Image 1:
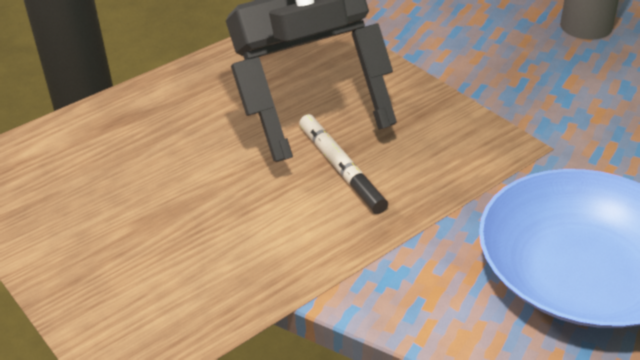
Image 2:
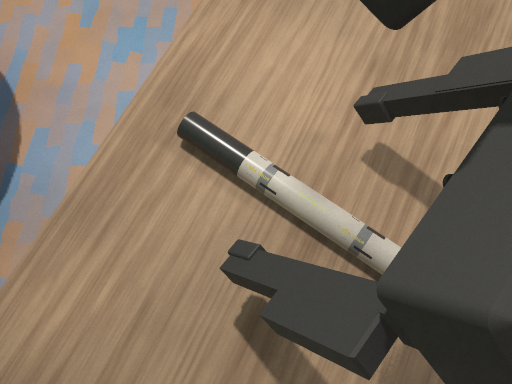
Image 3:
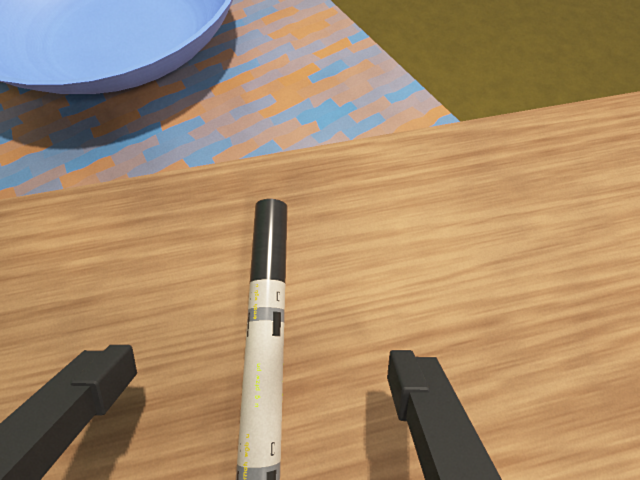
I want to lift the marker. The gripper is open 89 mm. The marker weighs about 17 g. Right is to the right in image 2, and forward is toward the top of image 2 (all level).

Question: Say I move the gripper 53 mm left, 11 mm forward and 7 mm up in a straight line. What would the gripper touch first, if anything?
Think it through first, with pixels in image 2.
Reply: Path of the gripper's tip: [306, 177] to [194, 149]
Height above the table: 29 mm to 35 mm
Nothing is in the way.
Answer: Nothing
